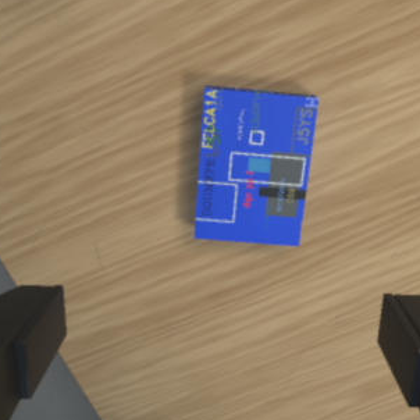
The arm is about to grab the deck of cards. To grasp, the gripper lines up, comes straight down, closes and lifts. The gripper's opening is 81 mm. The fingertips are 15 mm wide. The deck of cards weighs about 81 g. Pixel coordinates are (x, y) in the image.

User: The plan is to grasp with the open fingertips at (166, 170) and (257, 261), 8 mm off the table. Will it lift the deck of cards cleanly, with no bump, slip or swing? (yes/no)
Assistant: no
